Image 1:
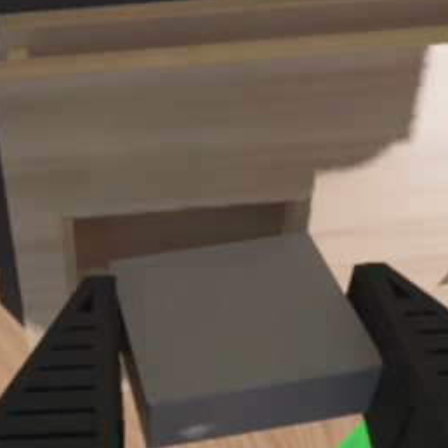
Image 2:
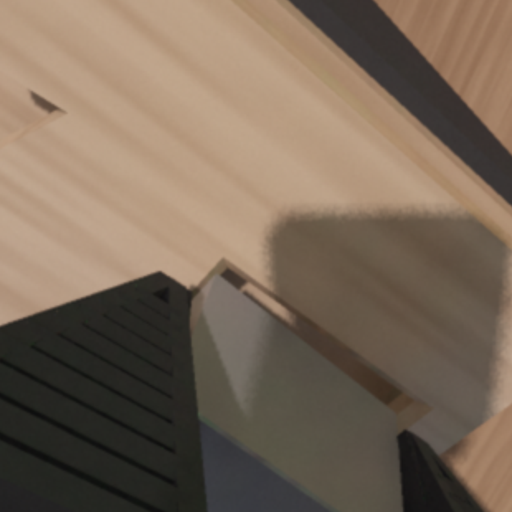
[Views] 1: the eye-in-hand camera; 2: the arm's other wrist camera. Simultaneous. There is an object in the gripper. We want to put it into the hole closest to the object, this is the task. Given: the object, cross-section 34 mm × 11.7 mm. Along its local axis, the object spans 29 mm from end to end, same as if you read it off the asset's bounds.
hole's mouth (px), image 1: (184, 251)
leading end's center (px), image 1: (206, 269)
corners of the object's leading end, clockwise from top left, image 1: (107, 259), (307, 229), (297, 278), (109, 308)
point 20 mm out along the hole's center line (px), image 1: (205, 336)
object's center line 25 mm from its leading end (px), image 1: (254, 386)
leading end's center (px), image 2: (284, 370)
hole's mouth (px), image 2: (294, 376)
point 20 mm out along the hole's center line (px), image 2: (290, 473)
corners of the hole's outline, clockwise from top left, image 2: (226, 274), (416, 409), (350, 460), (164, 341)
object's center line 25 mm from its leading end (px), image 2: (265, 485)
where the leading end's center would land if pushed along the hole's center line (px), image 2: (285, 357)
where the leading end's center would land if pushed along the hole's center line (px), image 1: (203, 258)
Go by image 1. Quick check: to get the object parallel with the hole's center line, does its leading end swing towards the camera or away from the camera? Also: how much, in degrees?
away, 3.9 deg
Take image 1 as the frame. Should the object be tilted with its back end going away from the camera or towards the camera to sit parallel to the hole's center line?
towards
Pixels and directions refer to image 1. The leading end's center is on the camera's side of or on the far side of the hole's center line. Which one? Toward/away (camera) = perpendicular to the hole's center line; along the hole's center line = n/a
far side
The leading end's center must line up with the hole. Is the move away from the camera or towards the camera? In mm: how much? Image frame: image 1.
towards, 2.6 mm
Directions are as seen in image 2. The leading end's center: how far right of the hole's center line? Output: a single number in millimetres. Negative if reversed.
-1.5
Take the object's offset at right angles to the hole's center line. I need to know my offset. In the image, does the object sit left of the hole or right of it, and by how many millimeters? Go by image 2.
Left of it, 1.5 mm
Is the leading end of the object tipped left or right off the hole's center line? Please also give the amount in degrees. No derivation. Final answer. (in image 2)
right, 3.2 deg
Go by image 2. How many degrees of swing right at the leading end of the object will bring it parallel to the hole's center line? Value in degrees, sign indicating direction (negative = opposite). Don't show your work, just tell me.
-3.2
